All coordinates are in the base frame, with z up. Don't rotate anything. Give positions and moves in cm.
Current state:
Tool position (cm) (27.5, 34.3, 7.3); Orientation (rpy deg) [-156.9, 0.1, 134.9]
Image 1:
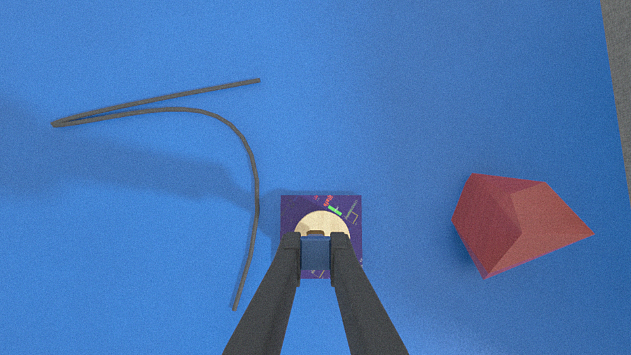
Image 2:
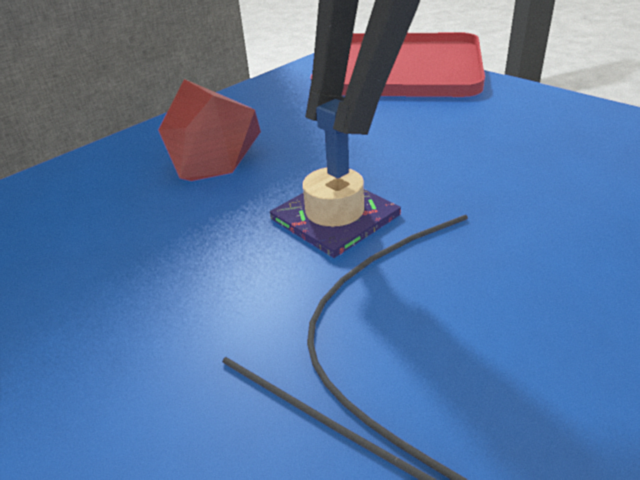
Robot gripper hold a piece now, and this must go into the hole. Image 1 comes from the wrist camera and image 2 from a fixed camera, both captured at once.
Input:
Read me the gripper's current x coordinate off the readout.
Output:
27.5 cm
